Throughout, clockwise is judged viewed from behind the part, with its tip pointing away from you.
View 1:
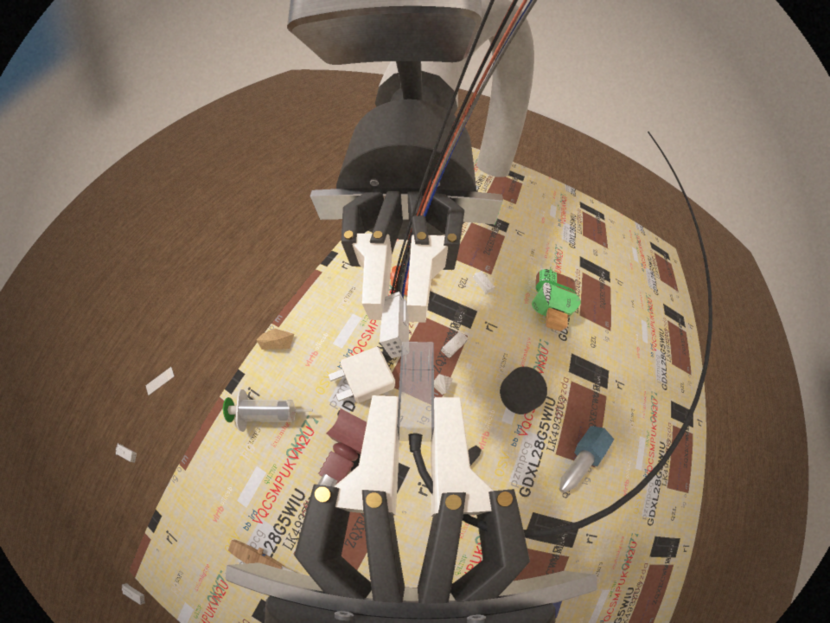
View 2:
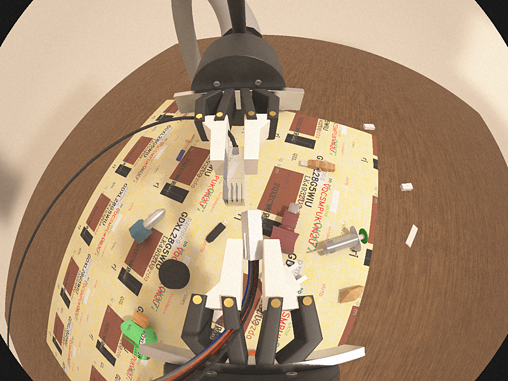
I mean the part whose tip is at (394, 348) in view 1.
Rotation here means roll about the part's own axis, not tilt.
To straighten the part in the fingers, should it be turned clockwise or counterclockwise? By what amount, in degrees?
23° counterclockwise

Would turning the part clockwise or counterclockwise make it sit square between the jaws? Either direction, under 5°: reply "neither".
counterclockwise
